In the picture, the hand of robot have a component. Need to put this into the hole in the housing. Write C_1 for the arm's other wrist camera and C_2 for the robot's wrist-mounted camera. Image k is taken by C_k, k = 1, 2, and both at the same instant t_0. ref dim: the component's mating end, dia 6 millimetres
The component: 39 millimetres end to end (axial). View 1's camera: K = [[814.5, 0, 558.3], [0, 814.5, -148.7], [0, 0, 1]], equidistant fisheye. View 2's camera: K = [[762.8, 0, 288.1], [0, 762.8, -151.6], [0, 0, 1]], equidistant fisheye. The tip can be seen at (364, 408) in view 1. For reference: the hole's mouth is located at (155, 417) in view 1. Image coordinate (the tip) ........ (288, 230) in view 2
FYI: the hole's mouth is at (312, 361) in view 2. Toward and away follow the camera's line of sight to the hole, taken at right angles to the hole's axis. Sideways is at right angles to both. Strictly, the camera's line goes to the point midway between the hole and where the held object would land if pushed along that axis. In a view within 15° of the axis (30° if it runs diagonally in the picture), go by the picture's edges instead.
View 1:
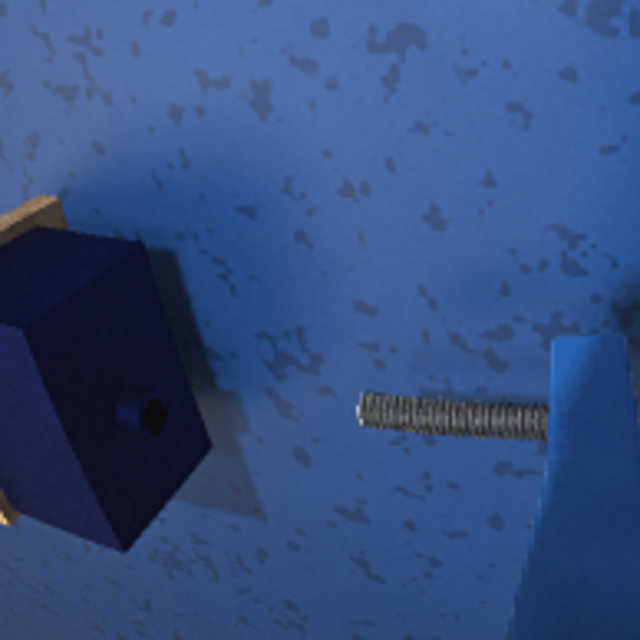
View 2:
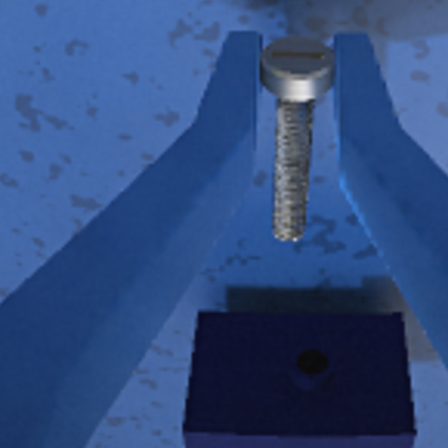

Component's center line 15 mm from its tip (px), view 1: (463, 418)
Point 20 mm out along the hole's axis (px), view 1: (259, 439)
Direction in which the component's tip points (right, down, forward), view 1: [-0.99, 0.09, 0.14]
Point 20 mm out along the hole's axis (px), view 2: (315, 307)
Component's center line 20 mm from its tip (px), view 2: (293, 149)
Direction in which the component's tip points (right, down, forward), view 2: [-0.04, 0.95, 0.32]
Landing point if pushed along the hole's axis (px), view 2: (286, 343)
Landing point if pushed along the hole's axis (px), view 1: (160, 377)

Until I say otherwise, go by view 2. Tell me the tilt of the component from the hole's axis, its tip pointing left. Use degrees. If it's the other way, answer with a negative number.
2

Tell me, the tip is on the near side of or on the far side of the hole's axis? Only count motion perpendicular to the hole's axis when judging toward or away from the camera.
Far side

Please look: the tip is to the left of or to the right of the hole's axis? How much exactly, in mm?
5.4 mm left

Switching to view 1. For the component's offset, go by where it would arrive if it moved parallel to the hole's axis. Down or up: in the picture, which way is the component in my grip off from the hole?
up

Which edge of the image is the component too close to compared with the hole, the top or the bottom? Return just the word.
top
